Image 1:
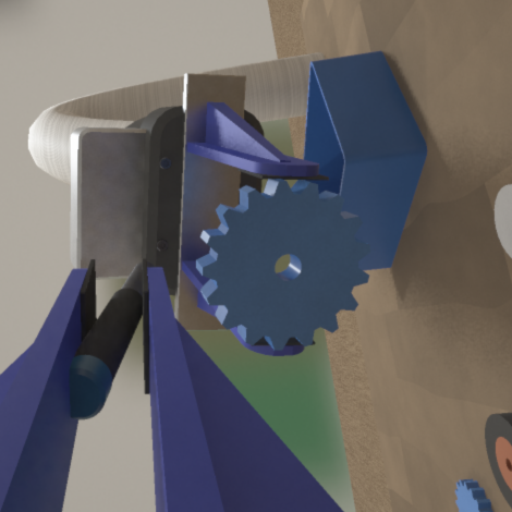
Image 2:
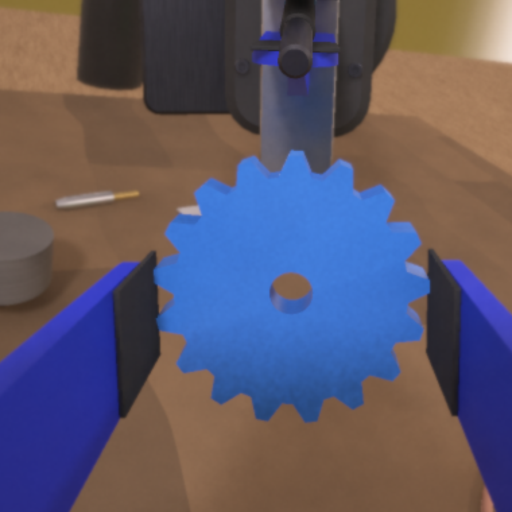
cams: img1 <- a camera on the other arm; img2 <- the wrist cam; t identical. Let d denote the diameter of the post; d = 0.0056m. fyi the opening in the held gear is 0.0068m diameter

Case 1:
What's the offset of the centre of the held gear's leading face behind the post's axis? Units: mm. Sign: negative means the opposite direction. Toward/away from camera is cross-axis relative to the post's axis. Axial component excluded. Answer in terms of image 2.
33.8
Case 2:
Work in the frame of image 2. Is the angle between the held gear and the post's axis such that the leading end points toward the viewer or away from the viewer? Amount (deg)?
15° away
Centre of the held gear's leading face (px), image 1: (288, 267)
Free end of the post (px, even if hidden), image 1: (145, 272)
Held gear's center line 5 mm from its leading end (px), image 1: (280, 262)
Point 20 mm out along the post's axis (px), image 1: (156, 252)
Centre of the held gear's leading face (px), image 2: (292, 280)
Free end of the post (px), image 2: (295, 62)
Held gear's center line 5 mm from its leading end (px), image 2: (291, 289)
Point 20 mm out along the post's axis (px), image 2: (291, 99)
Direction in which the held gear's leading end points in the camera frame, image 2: [0.00, -0.15, 0.99]
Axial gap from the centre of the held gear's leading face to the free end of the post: 10.6 mm
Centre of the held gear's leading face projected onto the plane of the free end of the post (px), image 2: (293, 248)
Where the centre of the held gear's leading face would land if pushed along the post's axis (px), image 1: (292, 279)
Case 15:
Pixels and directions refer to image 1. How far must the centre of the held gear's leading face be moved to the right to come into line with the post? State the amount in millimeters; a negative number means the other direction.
-33.8
